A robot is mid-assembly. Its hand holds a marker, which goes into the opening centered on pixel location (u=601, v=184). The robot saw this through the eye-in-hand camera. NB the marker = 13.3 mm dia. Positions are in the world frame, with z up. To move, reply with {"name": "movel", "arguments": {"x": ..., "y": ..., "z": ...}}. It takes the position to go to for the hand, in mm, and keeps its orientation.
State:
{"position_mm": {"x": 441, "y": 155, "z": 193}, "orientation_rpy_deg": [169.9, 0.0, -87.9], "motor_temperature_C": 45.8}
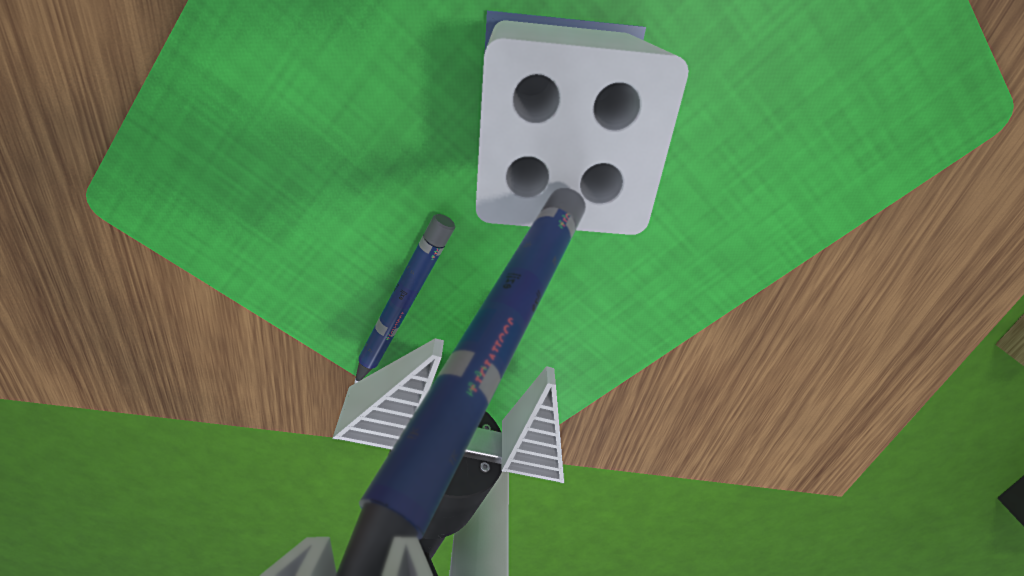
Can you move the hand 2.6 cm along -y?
{"name": "movel", "arguments": {"x": 441, "y": 129, "z": 193}}
